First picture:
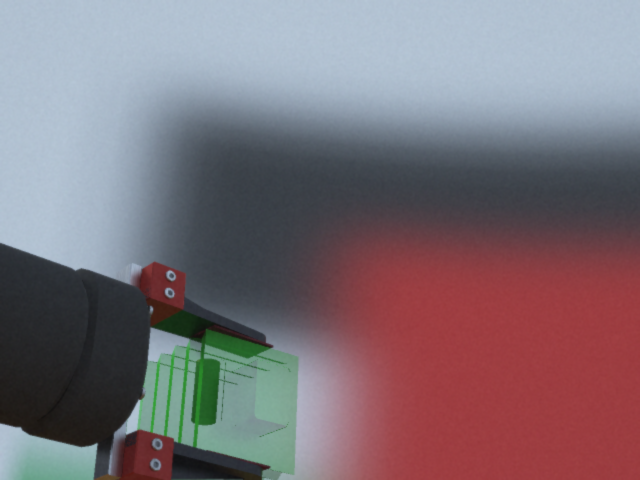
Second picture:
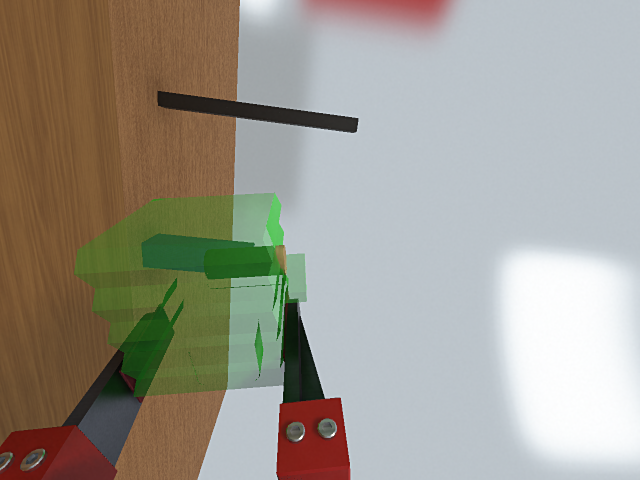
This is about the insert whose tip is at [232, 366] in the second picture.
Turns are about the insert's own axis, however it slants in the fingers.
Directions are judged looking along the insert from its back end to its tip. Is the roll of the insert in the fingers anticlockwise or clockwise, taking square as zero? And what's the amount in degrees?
0 degrees
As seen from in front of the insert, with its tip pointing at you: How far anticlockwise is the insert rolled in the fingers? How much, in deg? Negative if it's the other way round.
0
